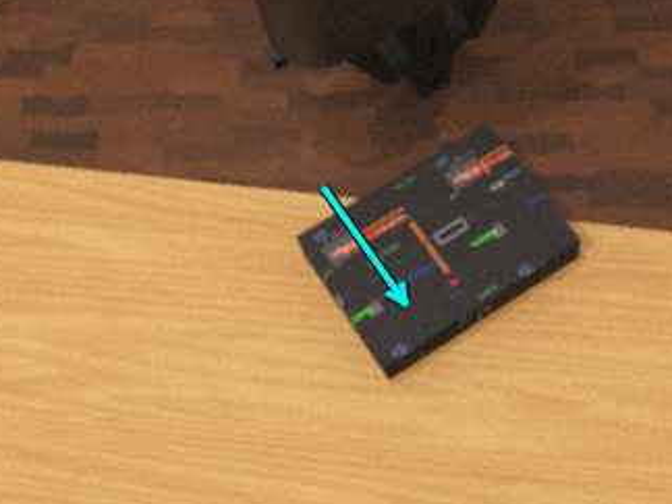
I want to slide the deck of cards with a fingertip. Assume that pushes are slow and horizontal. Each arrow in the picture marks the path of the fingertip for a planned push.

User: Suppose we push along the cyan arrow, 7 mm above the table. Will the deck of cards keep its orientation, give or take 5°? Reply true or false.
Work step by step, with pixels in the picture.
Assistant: The push goes from (324, 188) to (404, 302).
In the picture, it goes mostly down.
The center of mass is at (439, 247).
The push's line passes left of the center of mass.
Pushing down, left of the center of mass, turns it counterclockwise.
Answer: false
